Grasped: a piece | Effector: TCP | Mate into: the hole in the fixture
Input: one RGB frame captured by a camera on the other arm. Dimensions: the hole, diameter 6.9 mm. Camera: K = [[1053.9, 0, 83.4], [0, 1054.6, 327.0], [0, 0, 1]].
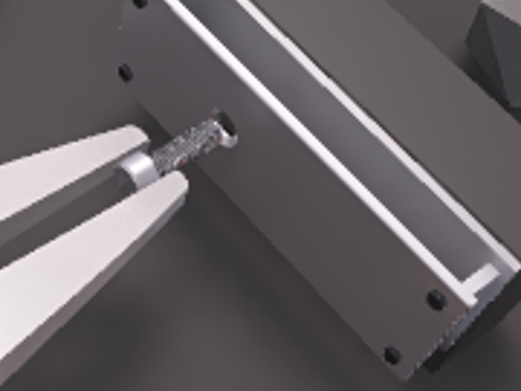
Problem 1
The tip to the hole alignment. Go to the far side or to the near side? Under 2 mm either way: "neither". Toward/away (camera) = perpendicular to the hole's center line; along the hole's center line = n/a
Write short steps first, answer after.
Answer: Tip at (214,131), hole at (222,128)
Gap along the axis ≈ 7.0 mm
Pushed straight in, it lands at (238,117)
Its miss has a component of 19.2 px to the near side
Scale that way ≈ 2.5 px/mm
Offset = 19.2 / 2.5 = 7.7 mm
Answer: Far side

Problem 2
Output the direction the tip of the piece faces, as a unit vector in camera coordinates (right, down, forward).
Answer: [0.79, -0.51, 0.34]

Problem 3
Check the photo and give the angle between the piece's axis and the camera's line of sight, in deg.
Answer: 59

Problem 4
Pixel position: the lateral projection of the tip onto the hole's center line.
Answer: (199,142)
